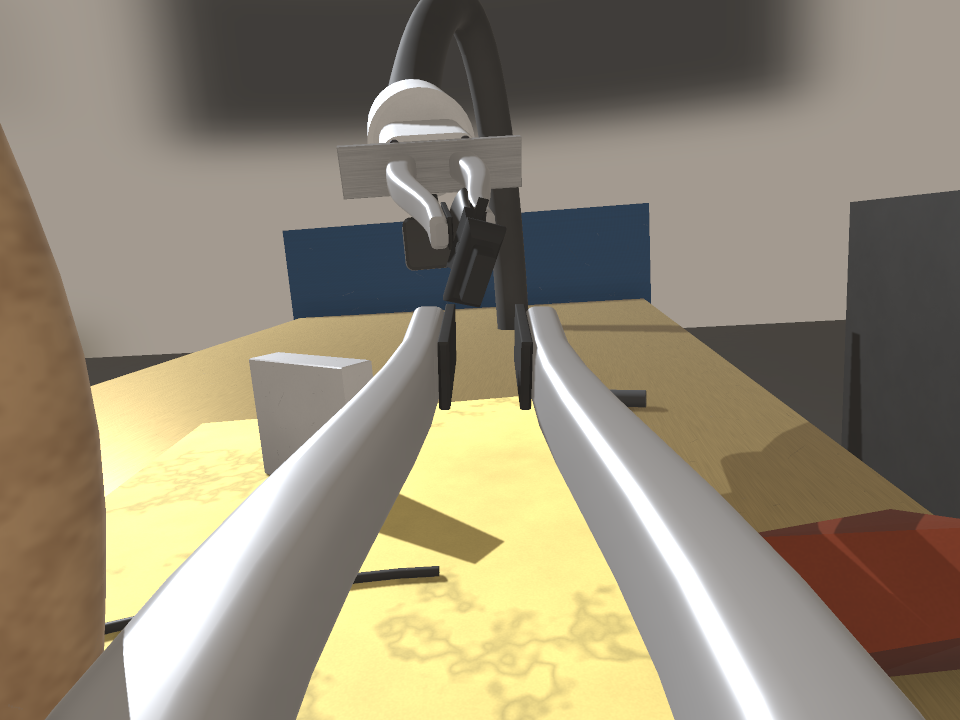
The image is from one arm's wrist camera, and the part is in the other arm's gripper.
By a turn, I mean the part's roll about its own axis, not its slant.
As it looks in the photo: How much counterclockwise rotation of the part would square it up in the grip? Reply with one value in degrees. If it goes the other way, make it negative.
+18
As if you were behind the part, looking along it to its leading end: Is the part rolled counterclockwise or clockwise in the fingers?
counterclockwise
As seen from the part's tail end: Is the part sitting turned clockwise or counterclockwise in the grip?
counterclockwise
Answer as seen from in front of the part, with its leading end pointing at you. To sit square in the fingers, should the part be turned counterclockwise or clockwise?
counterclockwise
